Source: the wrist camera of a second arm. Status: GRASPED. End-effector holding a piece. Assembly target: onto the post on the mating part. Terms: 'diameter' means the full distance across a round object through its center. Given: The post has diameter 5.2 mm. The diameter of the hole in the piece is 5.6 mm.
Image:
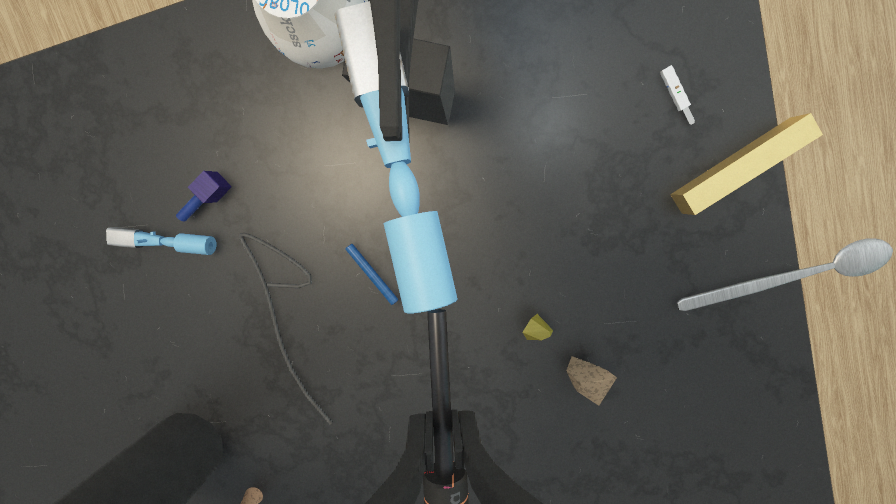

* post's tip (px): x=436, y=310
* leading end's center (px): x=431, y=305
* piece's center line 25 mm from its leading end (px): x=410, y=216
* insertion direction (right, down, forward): [0.05, 1.00, 0.04]
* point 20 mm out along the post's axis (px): x=432, y=237
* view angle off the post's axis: 79°
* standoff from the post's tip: 1 mm
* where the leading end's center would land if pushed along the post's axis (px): x=431, y=311
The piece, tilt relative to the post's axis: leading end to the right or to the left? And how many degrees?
10° right
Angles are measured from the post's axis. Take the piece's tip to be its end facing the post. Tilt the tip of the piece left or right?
Left
